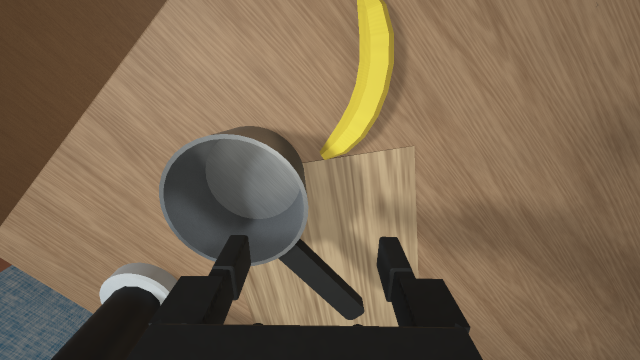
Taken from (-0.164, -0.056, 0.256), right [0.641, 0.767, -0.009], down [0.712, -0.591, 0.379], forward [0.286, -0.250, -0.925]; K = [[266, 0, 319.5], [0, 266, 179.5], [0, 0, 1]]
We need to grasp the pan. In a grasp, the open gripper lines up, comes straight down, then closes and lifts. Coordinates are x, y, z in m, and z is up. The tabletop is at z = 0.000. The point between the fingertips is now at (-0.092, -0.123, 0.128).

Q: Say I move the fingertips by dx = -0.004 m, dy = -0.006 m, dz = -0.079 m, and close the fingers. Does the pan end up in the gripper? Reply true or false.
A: true

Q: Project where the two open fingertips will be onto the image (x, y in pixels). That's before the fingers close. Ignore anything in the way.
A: (265, 194) and (352, 195)

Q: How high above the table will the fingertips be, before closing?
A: 0.049 m

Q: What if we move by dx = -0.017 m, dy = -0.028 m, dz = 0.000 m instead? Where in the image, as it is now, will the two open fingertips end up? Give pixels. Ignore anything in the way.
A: (196, 257) and (322, 259)

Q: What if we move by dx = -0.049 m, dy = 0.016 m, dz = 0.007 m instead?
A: (198, 179) and (349, 180)

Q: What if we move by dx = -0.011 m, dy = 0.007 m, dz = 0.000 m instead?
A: (244, 231) and (376, 232)

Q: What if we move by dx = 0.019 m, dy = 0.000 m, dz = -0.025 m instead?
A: (278, 246) and (386, 247)
